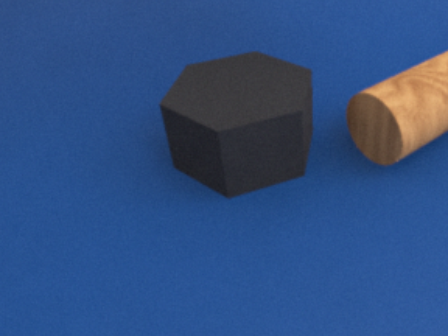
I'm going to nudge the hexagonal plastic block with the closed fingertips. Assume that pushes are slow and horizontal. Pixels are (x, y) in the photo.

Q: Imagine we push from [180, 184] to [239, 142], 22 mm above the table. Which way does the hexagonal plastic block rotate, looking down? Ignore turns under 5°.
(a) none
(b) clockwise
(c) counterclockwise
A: c

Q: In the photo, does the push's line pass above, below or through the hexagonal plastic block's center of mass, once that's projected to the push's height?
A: Below it

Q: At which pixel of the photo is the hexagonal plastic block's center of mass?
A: [243, 118]
